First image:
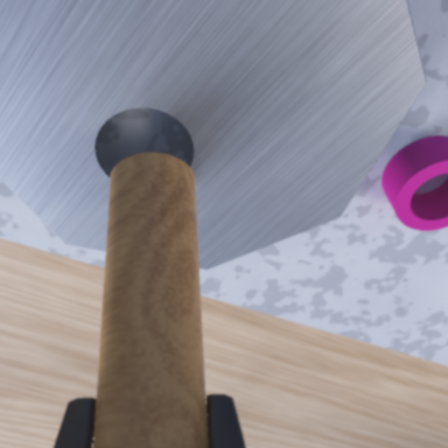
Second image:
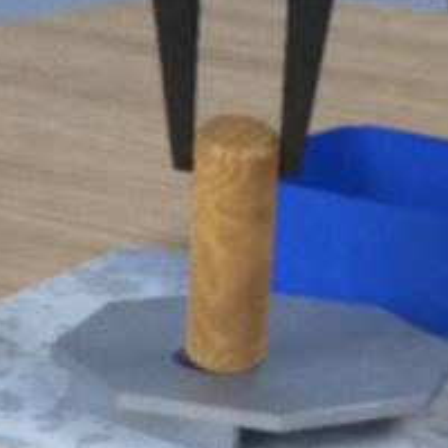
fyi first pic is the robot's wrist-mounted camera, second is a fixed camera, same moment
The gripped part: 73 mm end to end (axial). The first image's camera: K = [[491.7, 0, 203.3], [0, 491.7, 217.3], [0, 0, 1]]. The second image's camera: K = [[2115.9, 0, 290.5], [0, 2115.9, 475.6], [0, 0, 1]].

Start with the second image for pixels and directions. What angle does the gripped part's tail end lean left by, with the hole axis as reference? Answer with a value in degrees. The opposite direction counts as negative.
0

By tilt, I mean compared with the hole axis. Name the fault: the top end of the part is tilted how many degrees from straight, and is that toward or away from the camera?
17 degrees toward the camera

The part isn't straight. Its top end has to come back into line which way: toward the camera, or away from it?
away

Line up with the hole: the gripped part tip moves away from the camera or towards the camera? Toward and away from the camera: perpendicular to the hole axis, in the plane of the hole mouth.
away

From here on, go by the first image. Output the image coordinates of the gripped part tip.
x=152, y=174

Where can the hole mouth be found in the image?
x=144, y=152

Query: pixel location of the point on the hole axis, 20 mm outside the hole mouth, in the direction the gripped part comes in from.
x=141, y=197

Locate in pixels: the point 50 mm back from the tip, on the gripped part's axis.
x=151, y=353

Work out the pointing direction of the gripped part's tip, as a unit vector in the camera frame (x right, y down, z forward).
[-0.05, -0.85, 0.53]

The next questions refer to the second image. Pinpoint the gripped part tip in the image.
x=225, y=354

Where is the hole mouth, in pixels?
x=218, y=358

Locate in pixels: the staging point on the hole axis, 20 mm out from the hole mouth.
x=221, y=292

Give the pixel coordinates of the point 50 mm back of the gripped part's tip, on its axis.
x=233, y=205

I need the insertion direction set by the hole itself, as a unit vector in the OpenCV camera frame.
[-0.05, 0.93, 0.36]

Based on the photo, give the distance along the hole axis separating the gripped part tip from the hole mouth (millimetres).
2.9 mm

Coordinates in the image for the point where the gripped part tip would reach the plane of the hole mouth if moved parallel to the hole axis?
x=225, y=364

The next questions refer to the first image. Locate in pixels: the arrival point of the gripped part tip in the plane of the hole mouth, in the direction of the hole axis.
x=153, y=168

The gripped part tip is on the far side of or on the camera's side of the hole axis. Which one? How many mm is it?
far side, 5.1 mm

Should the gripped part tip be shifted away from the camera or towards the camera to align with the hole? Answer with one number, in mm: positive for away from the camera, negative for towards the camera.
-5.1
